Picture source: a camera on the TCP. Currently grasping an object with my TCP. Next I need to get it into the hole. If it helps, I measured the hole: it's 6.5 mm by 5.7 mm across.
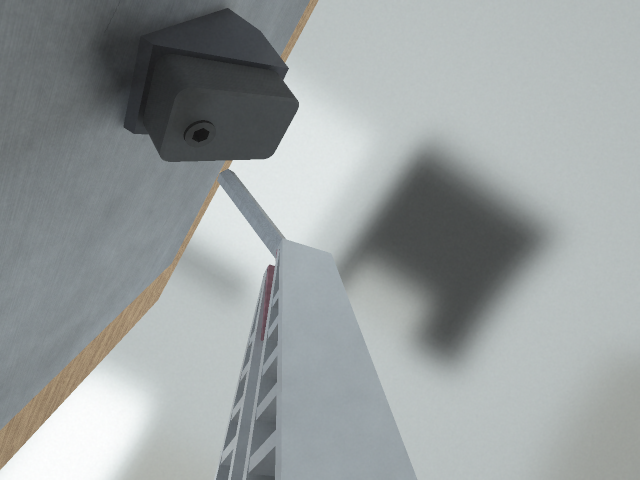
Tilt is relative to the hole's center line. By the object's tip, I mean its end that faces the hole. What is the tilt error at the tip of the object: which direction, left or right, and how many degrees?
Left, 5.8°
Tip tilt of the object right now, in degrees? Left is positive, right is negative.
+5.8°
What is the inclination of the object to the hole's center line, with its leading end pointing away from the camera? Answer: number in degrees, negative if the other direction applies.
+3.4
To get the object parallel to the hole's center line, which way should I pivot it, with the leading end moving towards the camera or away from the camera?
towards
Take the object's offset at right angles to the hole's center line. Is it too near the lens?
No
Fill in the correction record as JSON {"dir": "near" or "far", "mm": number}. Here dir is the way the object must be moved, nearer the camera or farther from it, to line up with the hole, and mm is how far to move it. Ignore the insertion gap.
{"dir": "near", "mm": 1.4}
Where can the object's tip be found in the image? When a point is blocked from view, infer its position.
[224, 175]
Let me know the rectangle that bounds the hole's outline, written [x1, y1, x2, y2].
[192, 128, 209, 142]
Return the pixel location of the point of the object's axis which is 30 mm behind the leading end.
[274, 239]
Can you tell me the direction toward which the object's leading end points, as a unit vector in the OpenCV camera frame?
[-0.59, -0.71, 0.39]
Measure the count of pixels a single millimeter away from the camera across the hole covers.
2.1
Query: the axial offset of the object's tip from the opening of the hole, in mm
18.1 mm
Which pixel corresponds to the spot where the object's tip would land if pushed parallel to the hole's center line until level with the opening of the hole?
[202, 137]
